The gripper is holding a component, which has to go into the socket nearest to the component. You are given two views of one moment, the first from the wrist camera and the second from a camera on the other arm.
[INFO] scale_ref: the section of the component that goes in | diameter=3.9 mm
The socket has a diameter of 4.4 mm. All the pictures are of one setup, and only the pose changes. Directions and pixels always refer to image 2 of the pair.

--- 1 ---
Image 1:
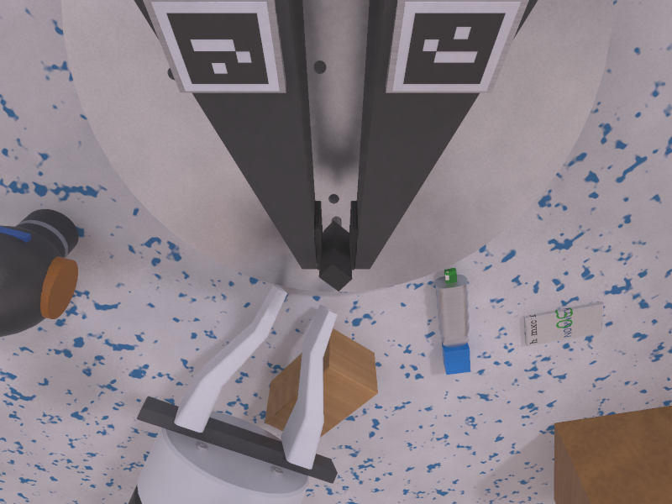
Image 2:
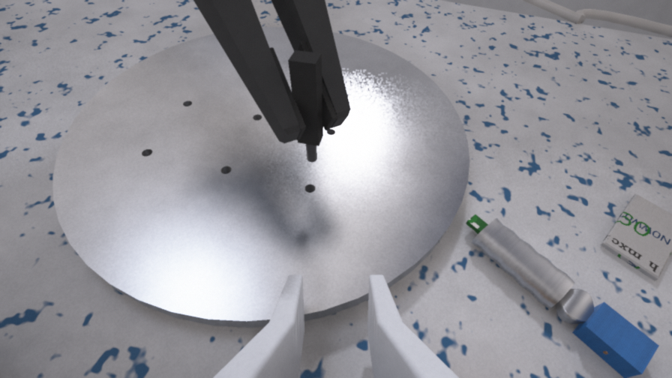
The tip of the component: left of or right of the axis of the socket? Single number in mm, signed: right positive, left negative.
1
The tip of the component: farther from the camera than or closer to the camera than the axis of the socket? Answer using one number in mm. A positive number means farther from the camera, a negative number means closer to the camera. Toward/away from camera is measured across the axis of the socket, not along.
0
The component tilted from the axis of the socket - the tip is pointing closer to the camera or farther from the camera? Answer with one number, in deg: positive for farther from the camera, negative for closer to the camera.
-4
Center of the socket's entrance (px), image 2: [310, 188]

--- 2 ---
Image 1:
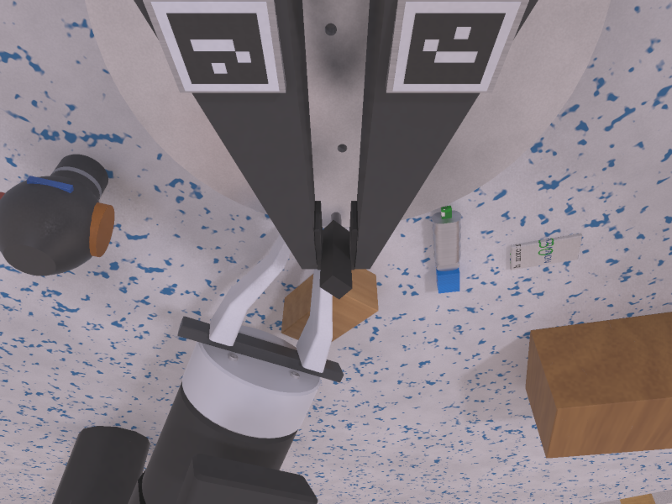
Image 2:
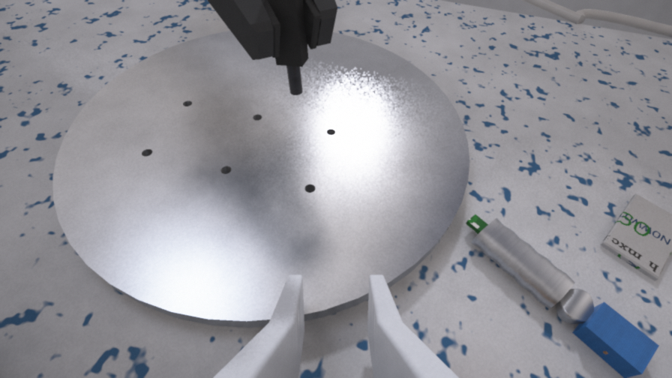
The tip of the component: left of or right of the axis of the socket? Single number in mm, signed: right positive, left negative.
-3
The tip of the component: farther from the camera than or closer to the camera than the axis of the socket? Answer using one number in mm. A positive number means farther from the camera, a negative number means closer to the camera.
1
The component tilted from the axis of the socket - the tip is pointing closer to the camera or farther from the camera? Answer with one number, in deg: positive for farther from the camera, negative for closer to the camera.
-9
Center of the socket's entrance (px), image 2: [310, 188]
